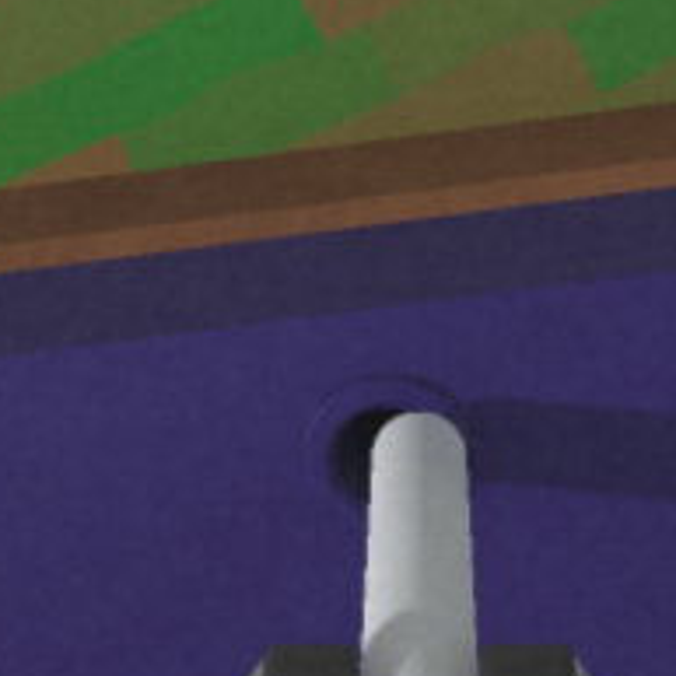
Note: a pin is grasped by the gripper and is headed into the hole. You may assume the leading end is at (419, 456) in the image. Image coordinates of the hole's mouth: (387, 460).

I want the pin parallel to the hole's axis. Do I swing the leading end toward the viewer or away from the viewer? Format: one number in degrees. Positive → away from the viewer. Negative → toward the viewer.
0

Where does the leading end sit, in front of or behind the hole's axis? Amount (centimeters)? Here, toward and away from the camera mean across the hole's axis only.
in front, 0.2 cm

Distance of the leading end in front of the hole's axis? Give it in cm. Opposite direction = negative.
0.2

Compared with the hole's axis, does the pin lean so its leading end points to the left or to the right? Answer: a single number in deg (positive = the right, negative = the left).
0

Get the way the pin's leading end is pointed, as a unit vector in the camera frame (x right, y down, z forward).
[0.00, -0.18, 0.98]

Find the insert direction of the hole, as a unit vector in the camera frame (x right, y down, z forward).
[0.00, -0.18, 0.98]

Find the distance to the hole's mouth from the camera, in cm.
18.7 cm

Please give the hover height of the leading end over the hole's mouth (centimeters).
0.4 cm

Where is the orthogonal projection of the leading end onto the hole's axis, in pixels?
(386, 480)

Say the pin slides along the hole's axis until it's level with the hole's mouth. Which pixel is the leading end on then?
(419, 437)
